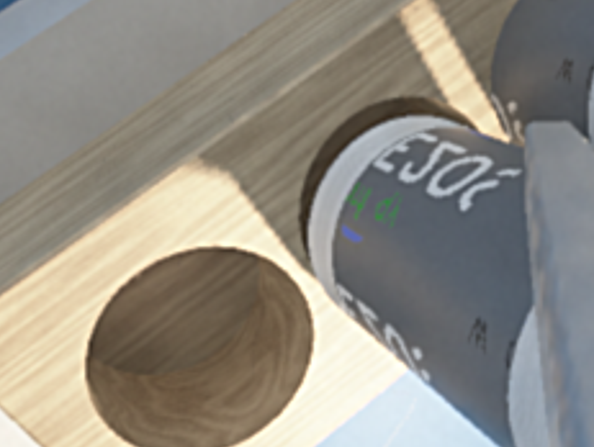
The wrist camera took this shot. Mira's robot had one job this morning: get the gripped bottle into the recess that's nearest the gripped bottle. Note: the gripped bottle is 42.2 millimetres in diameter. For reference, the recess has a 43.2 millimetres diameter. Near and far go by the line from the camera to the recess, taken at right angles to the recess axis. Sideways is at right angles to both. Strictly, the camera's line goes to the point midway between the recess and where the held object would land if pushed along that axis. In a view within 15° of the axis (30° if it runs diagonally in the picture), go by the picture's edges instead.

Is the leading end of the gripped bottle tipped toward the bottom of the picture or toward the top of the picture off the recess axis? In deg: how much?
down, 2 degrees
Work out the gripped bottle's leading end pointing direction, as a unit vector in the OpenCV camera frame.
[-0.48, -0.27, 0.84]
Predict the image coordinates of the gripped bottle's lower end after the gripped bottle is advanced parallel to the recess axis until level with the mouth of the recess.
[396, 215]
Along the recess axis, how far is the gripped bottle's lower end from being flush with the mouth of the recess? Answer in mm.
4.9 mm
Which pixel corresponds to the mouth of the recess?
[402, 204]
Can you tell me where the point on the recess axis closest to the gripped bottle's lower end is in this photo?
[413, 211]
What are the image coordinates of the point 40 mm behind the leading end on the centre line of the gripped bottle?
[523, 290]
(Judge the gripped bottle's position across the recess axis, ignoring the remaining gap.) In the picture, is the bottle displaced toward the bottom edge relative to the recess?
Yes
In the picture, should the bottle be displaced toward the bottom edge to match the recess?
No
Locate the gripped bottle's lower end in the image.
[406, 222]
